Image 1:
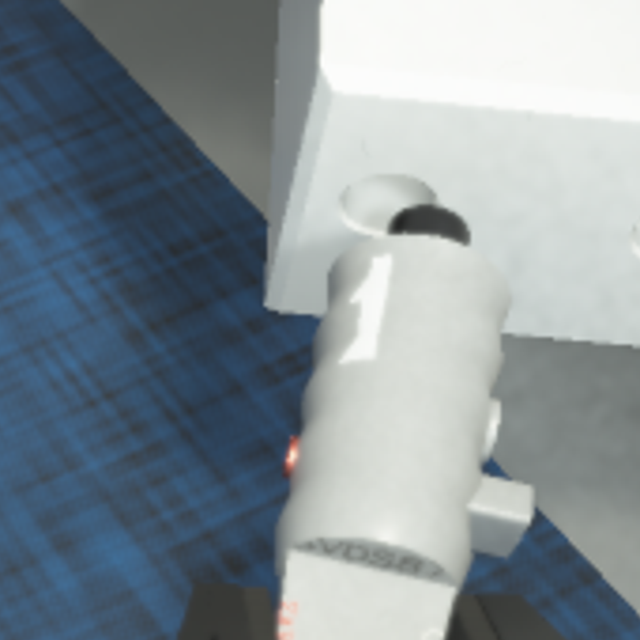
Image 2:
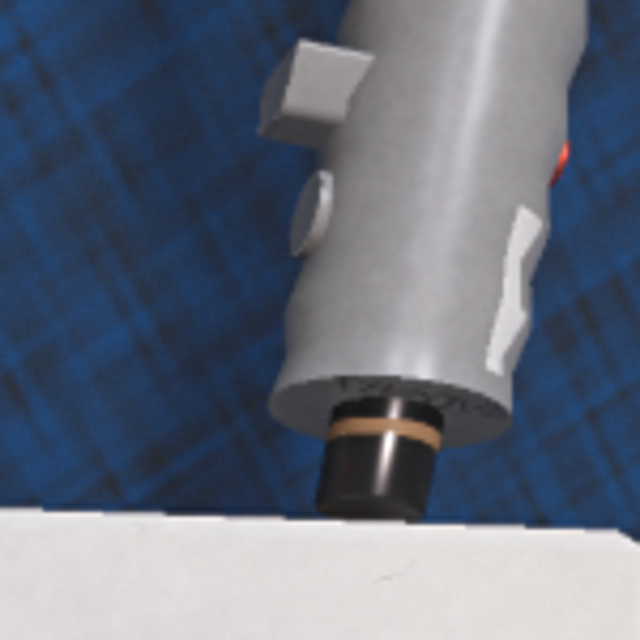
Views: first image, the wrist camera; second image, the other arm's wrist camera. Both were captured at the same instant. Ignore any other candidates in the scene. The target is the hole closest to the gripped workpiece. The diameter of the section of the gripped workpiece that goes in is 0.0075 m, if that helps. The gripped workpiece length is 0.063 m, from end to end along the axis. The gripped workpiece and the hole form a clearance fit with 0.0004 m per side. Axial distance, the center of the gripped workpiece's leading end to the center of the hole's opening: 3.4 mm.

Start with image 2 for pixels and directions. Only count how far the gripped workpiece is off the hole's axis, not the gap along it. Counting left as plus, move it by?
-2.7 mm

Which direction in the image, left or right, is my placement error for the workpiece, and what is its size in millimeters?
Left, 2.7 mm

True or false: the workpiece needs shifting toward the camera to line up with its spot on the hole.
False

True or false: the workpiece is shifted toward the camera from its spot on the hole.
True

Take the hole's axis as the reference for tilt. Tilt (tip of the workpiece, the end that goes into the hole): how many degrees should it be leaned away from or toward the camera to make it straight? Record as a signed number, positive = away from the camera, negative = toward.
3°

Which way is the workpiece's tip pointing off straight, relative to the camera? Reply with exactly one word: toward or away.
toward
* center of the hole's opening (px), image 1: (387,206)
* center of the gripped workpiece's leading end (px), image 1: (429,230)
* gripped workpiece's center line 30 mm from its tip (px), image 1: (376,524)
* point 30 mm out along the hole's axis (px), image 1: (382,500)
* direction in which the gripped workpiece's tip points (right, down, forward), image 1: [0.22, -0.90, 0.37]
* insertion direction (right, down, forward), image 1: [0.08, -0.93, 0.37]
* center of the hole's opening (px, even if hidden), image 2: (407,567)
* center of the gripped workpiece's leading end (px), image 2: (368,513)
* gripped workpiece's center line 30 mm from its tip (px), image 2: (451,74)
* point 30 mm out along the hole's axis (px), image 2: (429,129)
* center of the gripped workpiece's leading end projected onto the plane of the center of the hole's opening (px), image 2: (366,562)
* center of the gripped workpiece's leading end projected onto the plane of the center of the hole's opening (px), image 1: (429,199)
